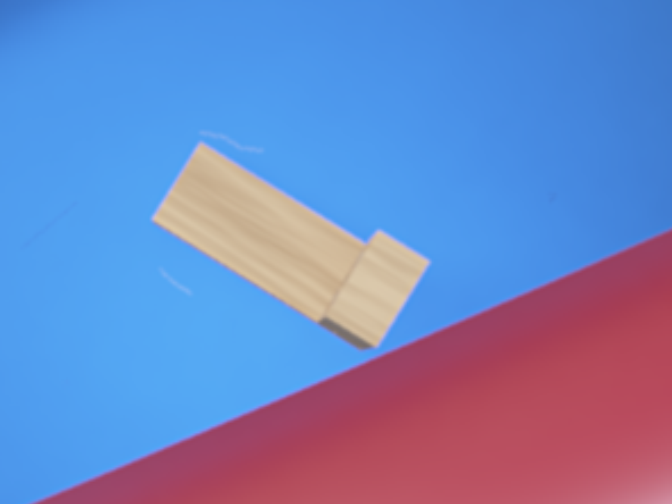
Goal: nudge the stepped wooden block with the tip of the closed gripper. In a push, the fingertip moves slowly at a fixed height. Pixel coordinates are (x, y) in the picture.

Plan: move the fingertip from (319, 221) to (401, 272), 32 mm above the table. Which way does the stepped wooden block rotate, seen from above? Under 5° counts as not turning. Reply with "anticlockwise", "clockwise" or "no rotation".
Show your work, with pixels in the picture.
In the picture, it goes mostly right.
The center of mass is at (319, 266).
The push's line passes above the center of mass.
Pushing right, above the center of mass, turns it clockwise.
Answer: clockwise
